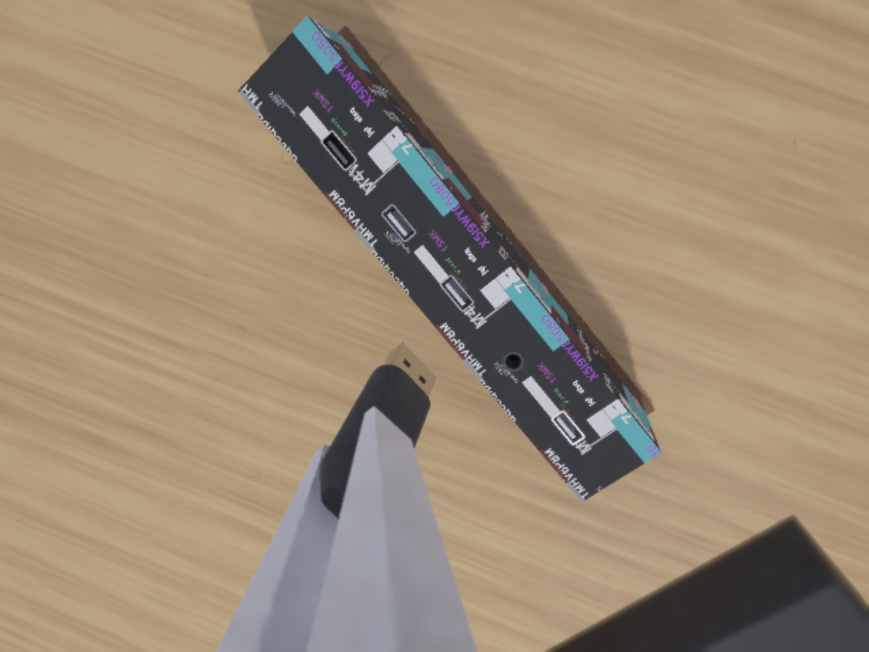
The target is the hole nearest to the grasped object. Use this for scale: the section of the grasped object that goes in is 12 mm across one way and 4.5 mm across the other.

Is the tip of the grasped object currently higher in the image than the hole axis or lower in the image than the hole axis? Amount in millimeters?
0.0 mm
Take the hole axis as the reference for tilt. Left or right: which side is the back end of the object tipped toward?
Left
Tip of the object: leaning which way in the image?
Right
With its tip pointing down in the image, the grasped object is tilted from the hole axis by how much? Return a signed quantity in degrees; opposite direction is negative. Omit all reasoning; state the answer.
-11
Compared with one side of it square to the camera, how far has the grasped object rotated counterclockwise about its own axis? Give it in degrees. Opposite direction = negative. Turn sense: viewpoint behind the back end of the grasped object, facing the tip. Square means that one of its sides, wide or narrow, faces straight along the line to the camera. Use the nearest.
-25
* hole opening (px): (456, 293)
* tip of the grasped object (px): (413, 364)
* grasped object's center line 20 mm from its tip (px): (391, 411)
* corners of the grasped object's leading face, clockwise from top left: (389, 351), (403, 341), (437, 377), (423, 386)
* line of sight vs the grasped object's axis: 33 degrees
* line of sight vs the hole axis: 14 degrees
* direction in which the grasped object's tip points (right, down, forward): [0.21, -0.45, 0.87]
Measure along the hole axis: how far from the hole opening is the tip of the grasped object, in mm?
Unclear from nearly end-on: roughly 71 to 94 mm. A look from the side would settle it.
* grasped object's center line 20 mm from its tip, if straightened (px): (394, 395)
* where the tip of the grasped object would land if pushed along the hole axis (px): (456, 293)
